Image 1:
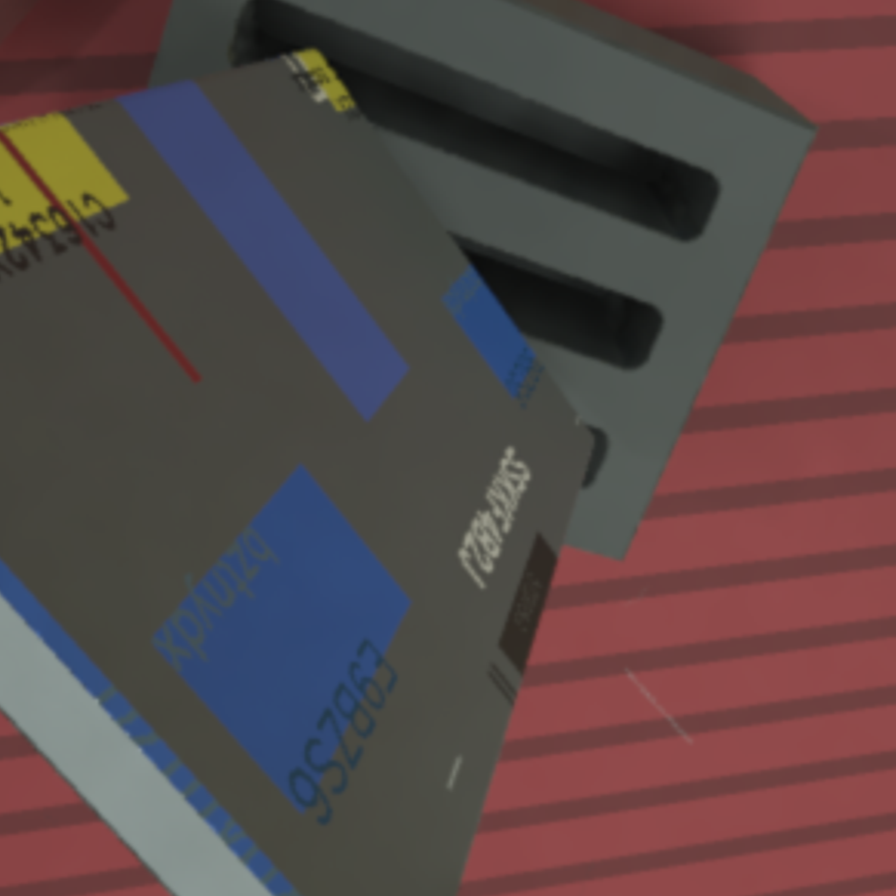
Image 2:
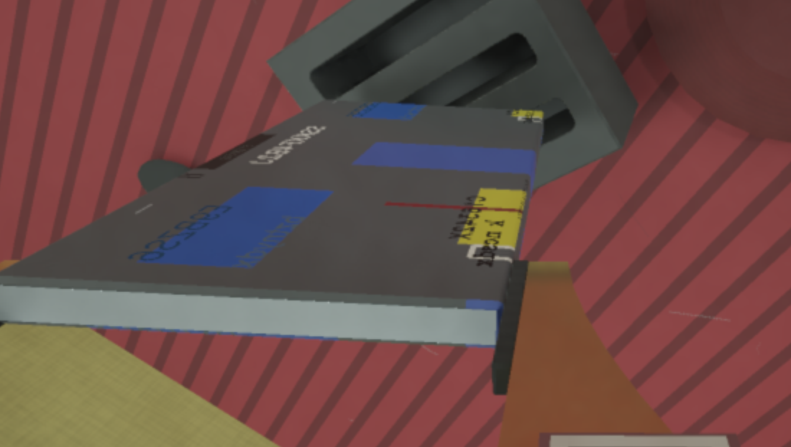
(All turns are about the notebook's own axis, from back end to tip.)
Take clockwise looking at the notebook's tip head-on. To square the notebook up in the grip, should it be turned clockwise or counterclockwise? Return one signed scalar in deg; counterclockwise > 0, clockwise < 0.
-3
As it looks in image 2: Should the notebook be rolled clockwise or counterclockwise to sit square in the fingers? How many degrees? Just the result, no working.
counterclockwise, 3 degrees
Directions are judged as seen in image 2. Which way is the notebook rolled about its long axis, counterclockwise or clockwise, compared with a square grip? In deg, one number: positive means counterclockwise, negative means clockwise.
-3
